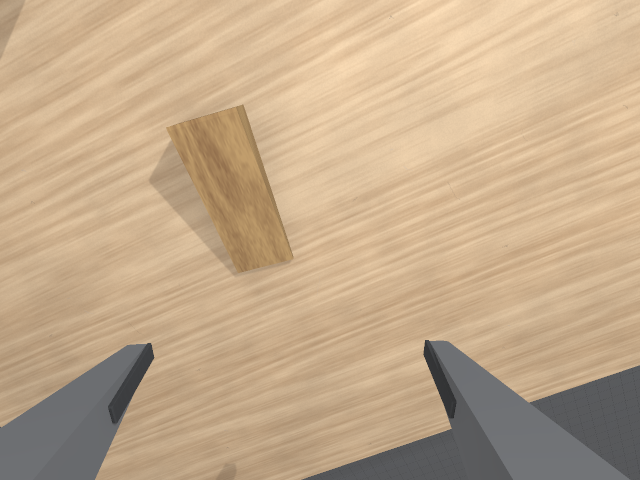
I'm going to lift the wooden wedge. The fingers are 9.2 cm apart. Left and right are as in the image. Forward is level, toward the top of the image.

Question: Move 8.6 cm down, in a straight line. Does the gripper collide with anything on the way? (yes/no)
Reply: no
